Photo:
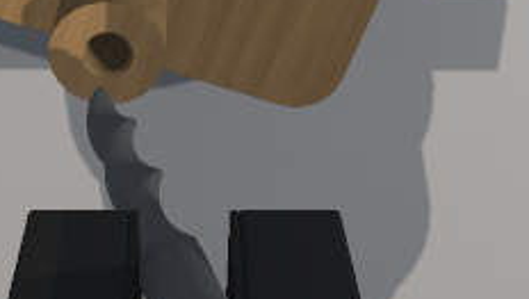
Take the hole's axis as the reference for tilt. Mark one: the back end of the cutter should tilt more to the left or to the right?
left
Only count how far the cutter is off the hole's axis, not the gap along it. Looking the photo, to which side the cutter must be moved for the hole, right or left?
Left
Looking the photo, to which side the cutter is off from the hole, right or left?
Right
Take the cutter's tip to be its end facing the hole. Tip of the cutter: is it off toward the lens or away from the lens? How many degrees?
Away from the lens, 19°
